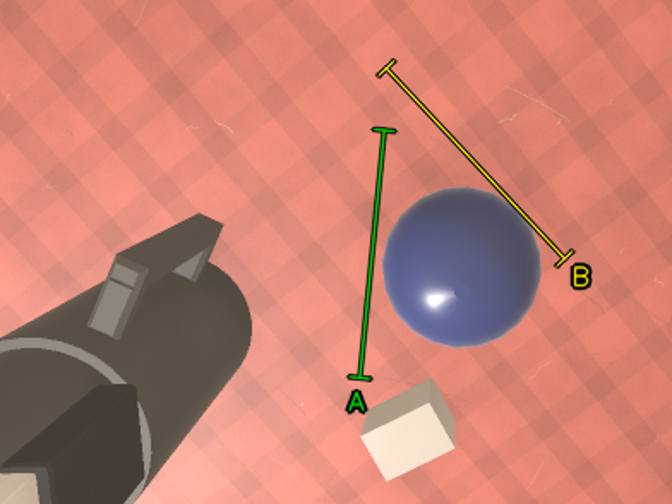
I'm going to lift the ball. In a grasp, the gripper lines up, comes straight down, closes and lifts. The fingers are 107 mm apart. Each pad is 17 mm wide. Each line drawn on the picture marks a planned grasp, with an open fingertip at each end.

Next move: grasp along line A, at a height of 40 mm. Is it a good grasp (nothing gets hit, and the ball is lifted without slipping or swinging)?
No.
